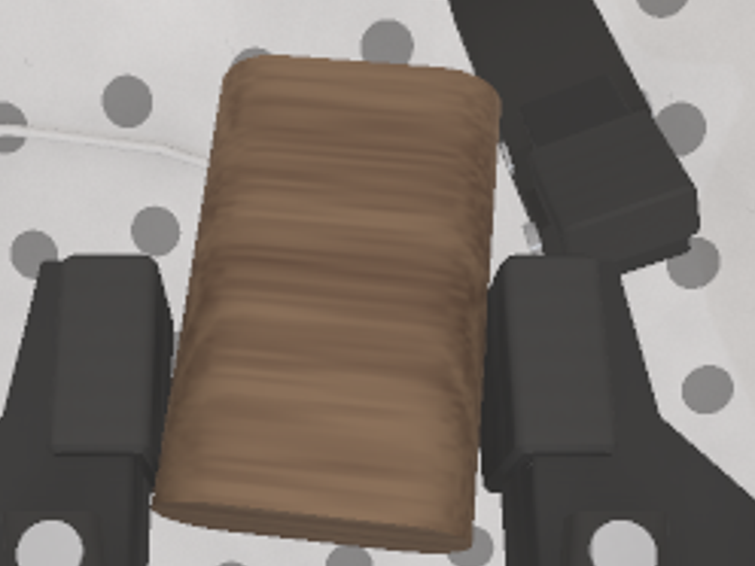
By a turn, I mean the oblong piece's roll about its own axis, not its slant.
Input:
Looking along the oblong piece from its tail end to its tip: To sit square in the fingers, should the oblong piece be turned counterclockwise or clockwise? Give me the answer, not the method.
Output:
Clockwise
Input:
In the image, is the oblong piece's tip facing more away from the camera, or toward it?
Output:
Away
